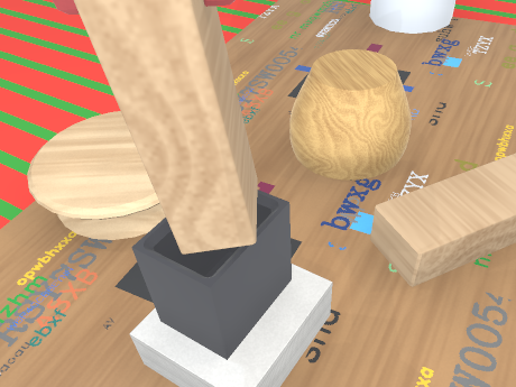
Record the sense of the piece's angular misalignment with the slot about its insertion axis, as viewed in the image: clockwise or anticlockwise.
anticlockwise
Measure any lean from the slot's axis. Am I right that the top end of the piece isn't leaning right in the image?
Yes
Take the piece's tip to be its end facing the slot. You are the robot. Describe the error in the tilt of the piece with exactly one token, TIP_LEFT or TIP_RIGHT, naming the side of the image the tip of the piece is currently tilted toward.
TIP_RIGHT
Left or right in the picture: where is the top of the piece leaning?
Left
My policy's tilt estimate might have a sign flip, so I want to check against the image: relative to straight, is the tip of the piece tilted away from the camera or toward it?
The tip is tilted toward the camera.
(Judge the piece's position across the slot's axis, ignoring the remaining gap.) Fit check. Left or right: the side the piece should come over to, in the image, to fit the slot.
Left
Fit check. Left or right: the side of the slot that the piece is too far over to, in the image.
Right
